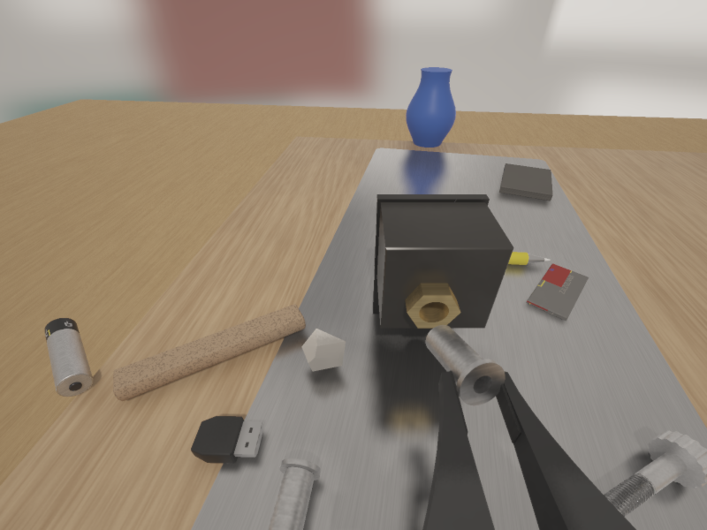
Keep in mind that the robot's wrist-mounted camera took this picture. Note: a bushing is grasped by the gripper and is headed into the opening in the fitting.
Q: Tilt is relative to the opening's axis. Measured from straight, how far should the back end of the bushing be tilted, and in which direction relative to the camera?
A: 13.3°, away from the camera
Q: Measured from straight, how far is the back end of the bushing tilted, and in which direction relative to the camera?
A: 13.3°, toward the camera
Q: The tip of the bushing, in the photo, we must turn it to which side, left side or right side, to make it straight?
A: right
